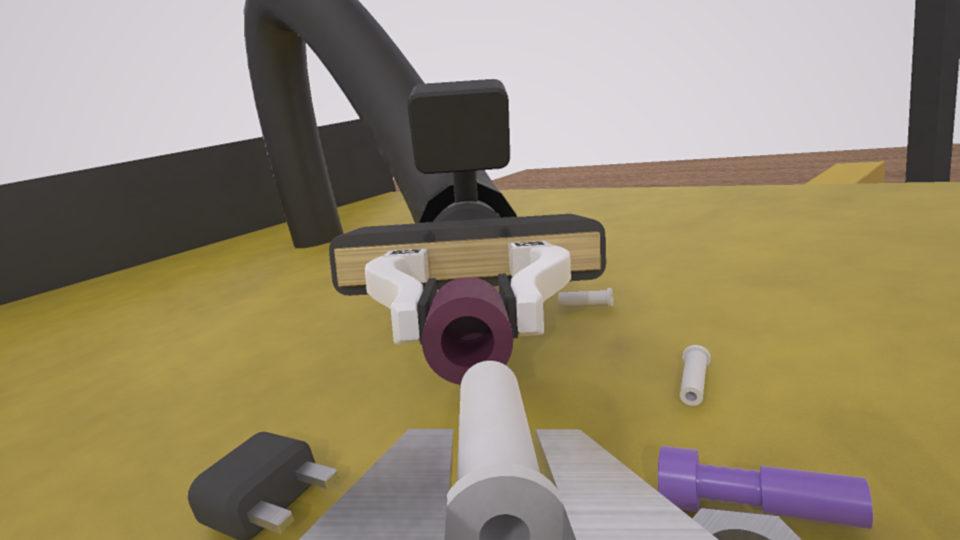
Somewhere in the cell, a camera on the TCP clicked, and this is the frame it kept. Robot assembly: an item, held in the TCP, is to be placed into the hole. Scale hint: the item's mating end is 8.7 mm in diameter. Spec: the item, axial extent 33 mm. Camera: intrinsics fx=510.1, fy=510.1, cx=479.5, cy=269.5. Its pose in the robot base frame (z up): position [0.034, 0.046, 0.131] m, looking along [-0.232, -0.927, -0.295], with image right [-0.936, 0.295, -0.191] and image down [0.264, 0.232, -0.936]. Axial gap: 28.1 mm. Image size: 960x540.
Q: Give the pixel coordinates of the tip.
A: (489, 388)
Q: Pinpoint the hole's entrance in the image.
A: (467, 341)
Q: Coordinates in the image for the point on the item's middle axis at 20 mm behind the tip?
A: (496, 458)
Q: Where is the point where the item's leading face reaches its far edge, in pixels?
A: (490, 415)
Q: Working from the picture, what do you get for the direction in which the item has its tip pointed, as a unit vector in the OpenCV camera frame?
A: [-0.02, -0.16, 0.99]
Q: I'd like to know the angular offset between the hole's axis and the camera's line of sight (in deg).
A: 17 degrees
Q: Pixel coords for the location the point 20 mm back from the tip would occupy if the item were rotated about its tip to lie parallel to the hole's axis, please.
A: (496, 457)
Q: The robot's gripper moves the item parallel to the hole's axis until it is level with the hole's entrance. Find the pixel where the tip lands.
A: (484, 335)
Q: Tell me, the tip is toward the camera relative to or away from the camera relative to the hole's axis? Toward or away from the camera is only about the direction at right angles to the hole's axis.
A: Toward
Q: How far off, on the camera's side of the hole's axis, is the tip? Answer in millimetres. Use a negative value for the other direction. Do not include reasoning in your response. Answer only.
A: 1.3
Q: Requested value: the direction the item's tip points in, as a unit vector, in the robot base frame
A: [-0.25, -0.96, -0.13]
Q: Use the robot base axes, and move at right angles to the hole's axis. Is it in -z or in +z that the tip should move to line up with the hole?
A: -z
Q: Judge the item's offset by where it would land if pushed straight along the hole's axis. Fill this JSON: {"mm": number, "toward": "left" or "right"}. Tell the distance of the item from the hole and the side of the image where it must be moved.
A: {"mm": 3.5, "toward": "left"}
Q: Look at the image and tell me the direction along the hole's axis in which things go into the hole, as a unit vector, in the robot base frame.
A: [-0.25, -0.96, -0.14]
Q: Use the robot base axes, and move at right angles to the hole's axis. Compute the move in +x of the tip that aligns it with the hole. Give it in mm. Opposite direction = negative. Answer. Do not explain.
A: 3.5
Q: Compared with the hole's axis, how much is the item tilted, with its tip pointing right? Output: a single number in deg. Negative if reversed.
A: 0
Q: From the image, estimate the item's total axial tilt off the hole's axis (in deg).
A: 0 degrees
